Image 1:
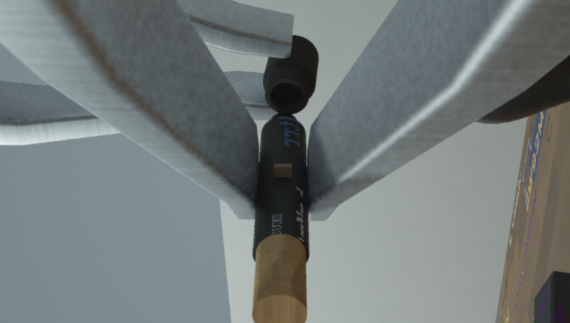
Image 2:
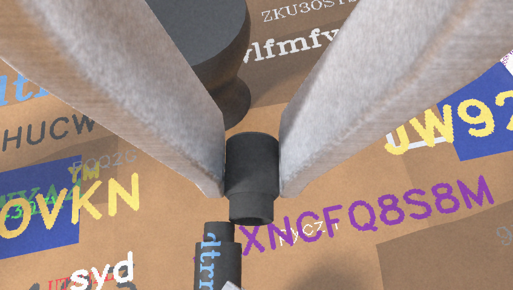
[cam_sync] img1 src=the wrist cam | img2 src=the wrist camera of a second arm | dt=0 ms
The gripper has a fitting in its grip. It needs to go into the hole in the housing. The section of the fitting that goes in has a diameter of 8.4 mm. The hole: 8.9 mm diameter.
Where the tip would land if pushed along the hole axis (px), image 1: [283, 122]
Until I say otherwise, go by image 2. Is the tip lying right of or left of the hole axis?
Left
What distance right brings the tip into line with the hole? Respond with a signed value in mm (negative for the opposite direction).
+9
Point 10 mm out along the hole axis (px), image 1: [282, 116]
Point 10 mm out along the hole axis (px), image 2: [250, 258]
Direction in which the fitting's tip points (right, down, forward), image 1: [0.00, -0.61, 0.79]
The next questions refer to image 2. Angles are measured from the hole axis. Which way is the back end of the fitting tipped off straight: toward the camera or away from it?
The back end is tipped away from the camera.
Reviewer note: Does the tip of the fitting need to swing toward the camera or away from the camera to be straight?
The tip needs to swing 5° away from the camera.
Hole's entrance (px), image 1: [286, 96]
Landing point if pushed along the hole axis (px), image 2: [219, 221]
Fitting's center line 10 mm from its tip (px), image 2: [218, 260]
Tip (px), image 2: [219, 223]
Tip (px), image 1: [283, 123]
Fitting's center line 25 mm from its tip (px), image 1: [282, 179]
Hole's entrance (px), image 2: [251, 221]
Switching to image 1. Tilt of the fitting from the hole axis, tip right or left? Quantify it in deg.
5° left
